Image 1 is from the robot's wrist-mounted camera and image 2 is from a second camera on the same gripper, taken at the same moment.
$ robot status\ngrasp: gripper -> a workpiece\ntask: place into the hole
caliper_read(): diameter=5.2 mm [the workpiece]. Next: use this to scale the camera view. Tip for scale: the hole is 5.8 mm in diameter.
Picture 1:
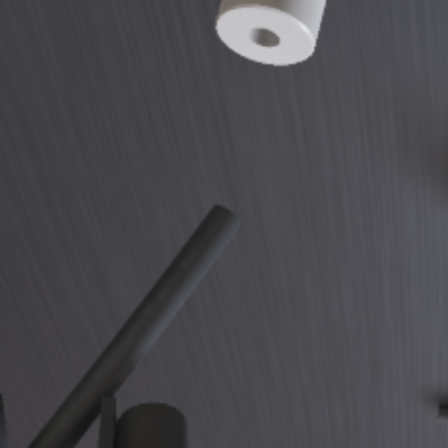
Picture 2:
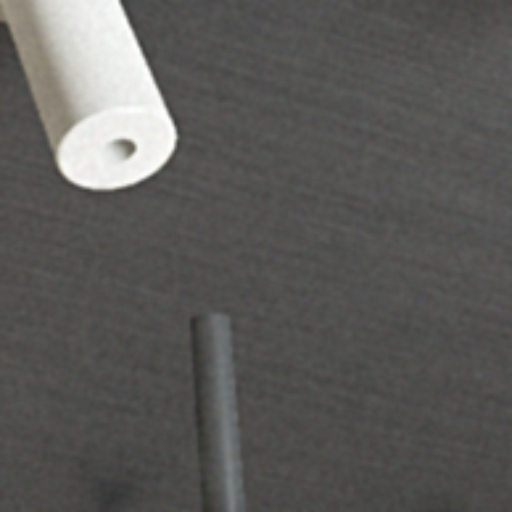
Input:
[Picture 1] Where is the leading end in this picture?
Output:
(226, 215)

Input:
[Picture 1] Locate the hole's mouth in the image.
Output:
(263, 37)

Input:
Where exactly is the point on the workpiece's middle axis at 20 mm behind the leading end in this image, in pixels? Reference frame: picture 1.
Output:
(151, 316)

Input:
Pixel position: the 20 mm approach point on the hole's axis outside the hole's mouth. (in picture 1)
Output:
(234, 140)

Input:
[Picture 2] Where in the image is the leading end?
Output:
(209, 319)

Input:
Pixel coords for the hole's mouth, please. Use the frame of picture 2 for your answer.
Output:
(118, 151)

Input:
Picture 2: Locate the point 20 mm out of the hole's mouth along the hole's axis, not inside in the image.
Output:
(160, 257)

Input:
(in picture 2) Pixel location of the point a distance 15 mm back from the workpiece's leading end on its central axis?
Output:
(217, 430)

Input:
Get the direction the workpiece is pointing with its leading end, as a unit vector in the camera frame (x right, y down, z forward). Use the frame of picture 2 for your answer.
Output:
[-0.13, -0.93, 0.34]

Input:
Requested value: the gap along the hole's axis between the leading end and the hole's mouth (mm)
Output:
31.9

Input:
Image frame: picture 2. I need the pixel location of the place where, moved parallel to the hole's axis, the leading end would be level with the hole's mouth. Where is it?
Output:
(137, 144)

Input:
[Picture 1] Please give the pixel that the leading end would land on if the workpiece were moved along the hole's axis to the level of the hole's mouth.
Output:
(274, 47)

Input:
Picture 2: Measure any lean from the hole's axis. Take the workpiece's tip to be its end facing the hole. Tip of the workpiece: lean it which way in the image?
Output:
Left

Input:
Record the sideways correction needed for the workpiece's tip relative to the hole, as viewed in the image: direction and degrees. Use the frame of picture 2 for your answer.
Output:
Left, 17°

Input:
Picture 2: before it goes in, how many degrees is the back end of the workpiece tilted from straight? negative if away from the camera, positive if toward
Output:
-9°

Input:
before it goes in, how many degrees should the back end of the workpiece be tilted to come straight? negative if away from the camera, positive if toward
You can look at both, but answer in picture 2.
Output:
+9°

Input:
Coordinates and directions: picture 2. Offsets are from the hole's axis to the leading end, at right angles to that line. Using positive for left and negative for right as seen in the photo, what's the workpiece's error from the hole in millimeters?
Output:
-3.0 mm

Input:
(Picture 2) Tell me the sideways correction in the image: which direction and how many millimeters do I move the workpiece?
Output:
Left, 3.0 mm

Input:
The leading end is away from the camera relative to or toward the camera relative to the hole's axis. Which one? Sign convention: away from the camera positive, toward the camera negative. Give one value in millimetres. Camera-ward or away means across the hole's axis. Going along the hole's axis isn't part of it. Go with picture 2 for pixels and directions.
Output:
0.1

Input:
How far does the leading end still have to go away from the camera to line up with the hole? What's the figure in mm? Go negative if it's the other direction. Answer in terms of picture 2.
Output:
-0.1

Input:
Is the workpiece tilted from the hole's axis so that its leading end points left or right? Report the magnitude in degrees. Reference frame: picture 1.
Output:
18° right

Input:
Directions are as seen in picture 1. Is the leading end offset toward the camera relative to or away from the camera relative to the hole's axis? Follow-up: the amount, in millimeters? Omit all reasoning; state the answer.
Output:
2.0 mm away
